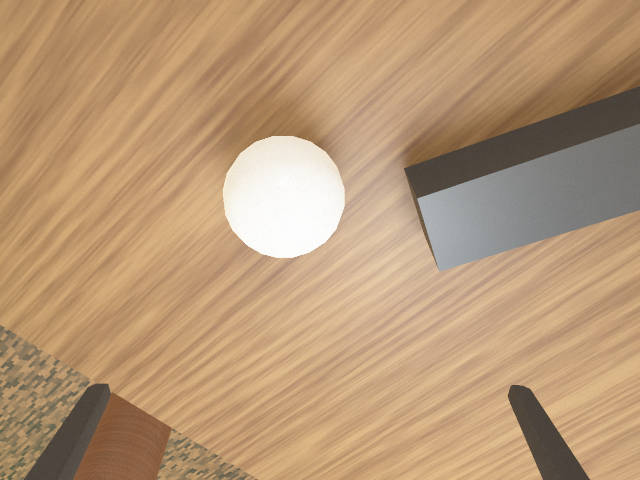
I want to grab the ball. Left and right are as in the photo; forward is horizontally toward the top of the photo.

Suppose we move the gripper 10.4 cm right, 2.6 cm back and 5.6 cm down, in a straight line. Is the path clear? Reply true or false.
true
